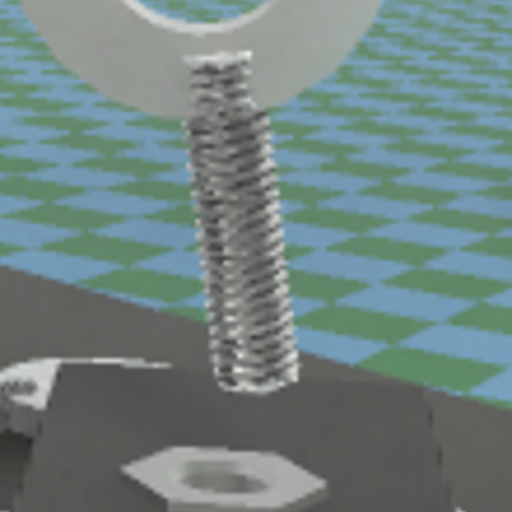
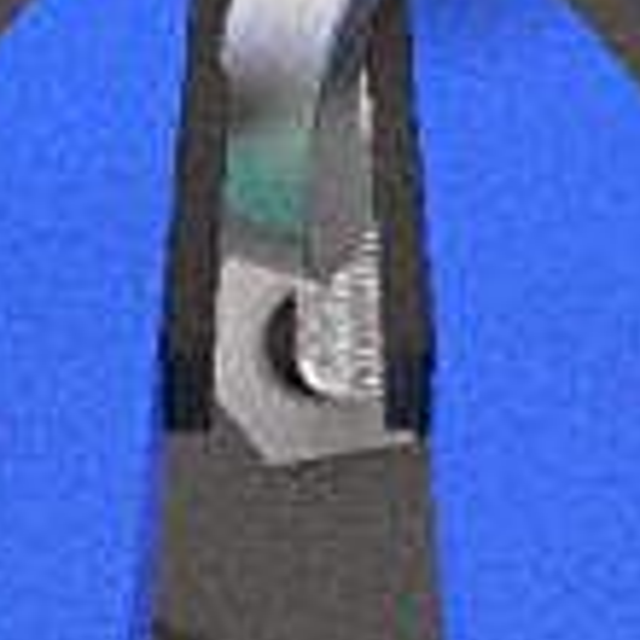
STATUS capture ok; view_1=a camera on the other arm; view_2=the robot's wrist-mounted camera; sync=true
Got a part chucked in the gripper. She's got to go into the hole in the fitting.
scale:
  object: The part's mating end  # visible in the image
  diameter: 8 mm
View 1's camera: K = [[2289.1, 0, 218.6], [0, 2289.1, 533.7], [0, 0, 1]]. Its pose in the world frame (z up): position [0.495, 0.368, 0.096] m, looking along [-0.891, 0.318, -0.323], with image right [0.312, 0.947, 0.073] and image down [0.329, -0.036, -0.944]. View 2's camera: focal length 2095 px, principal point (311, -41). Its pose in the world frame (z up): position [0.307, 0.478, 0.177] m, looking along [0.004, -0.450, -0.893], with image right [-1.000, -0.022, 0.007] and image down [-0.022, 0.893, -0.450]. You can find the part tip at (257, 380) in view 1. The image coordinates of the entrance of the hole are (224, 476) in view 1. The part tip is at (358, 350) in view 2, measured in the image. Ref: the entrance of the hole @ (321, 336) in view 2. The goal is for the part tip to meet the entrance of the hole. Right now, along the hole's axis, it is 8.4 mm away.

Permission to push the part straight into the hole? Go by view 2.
No. Tilt the part's top 12° toward the camera, pivoting on its tip. Move the part 2.6 mm left and 3.3 mm away from the camera. Then push it straight in.
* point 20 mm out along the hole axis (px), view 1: (241, 262)
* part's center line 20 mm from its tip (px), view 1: (231, 168)
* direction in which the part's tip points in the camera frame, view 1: [0.12, 0.91, 0.39]
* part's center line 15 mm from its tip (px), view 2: (363, 230)
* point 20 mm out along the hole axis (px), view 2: (324, 241)
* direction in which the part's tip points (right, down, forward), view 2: [-0.01, 0.62, 0.78]
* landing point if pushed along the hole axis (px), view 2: (354, 384)
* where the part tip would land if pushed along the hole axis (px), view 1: (250, 467)
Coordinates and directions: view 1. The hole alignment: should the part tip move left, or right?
left
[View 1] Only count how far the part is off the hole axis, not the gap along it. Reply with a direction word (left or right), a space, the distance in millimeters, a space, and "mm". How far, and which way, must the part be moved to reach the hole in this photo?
left 2.4 mm
